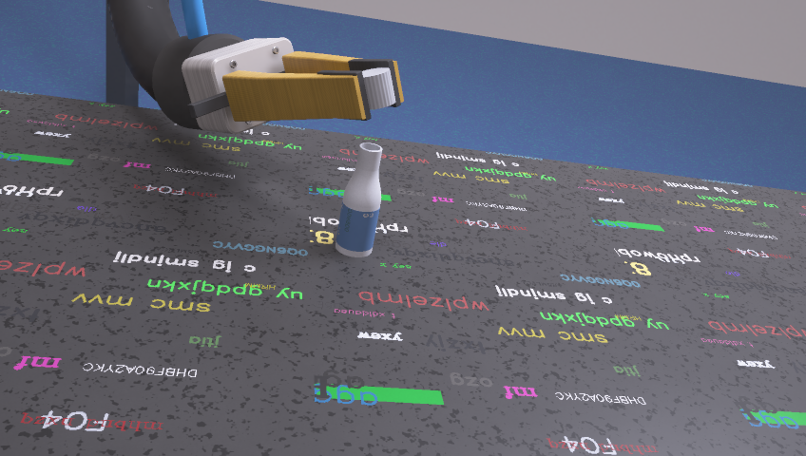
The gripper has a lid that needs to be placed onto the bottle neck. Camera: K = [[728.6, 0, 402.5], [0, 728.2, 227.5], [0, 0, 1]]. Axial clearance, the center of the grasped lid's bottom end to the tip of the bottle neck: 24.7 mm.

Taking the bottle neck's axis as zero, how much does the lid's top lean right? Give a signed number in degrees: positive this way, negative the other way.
-20
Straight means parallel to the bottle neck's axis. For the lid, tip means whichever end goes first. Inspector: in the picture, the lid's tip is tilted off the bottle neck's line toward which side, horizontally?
Right
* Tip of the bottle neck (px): x=370, y=147
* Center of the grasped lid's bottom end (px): x=378, y=104
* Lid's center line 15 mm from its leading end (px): x=372, y=78
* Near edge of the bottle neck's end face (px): x=370, y=151
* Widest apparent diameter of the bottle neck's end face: 23 px
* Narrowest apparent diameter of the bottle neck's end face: 8 px
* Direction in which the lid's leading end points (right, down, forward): [0.18, 0.90, 0.40]
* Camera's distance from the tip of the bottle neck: 41.7 cm
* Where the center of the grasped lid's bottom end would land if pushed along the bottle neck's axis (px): x=371, y=145
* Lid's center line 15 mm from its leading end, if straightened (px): x=382, y=78
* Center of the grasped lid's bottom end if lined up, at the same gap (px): x=378, y=105
